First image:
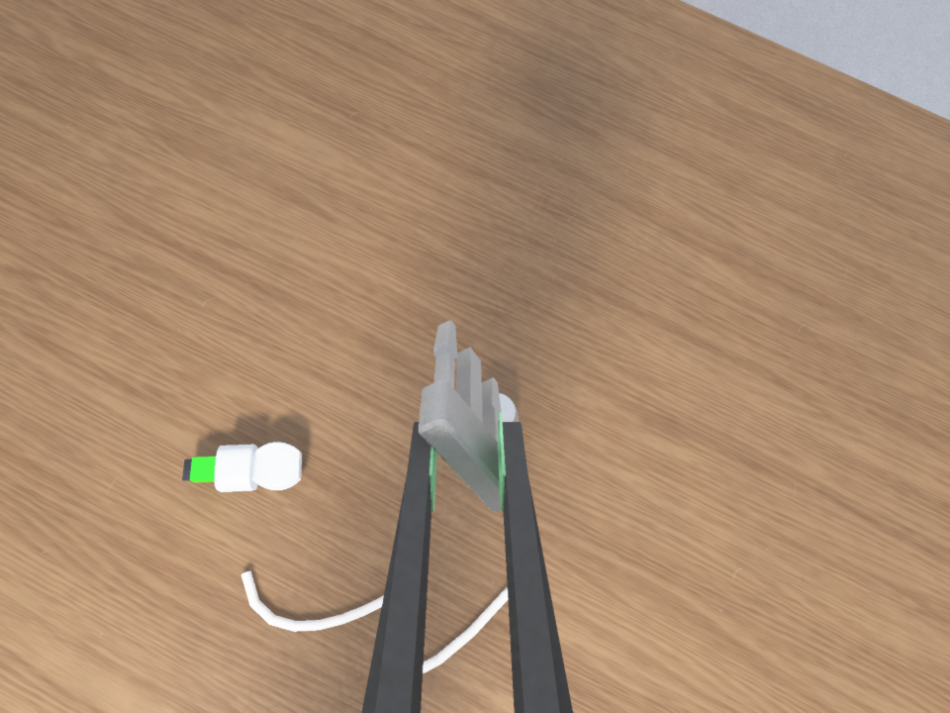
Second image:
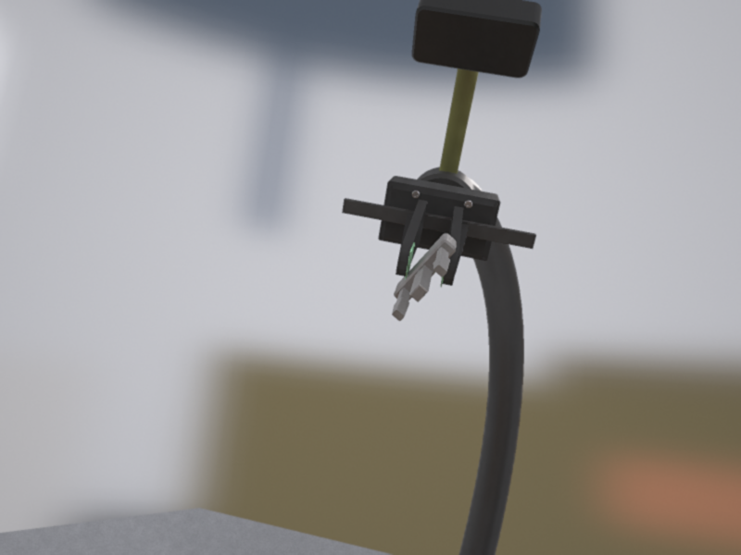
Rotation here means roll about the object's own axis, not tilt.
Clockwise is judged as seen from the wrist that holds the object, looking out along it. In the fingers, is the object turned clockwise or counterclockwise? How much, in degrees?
Counterclockwise, 31 degrees
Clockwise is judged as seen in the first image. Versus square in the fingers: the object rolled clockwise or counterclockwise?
Counterclockwise
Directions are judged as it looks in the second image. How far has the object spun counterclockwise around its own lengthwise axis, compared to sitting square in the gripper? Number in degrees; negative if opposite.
-31
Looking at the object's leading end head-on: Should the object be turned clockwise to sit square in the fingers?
No
